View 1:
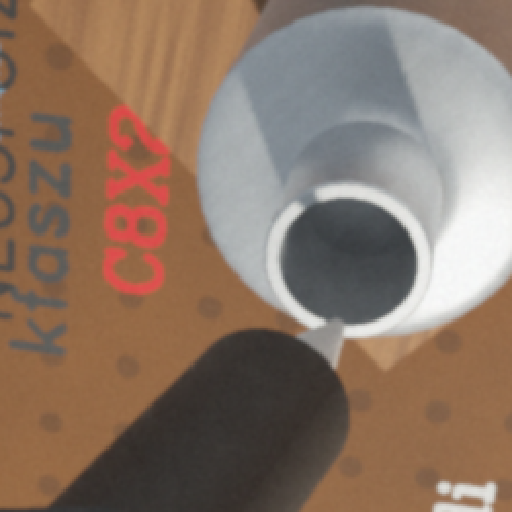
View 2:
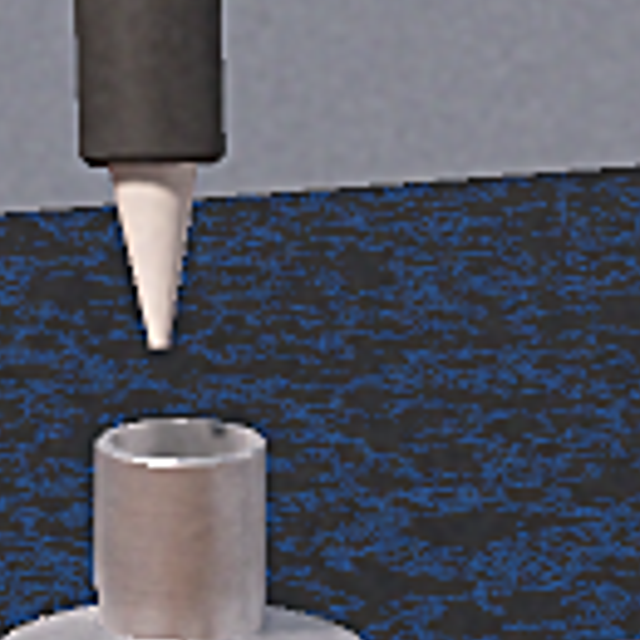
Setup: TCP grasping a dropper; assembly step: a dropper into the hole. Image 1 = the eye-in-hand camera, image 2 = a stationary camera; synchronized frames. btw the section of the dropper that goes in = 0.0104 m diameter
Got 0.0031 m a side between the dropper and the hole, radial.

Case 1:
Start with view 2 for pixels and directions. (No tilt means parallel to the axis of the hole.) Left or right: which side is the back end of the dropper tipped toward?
Left

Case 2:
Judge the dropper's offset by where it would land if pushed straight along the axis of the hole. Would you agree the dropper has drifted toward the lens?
Yes

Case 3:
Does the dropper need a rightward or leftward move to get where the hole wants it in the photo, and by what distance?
Rightward, 2.5 mm

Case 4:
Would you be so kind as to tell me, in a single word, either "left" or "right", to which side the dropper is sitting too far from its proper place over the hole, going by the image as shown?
left

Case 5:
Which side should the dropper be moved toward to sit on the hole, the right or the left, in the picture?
right

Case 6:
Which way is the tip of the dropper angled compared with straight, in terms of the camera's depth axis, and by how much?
Toward the camera, 12°
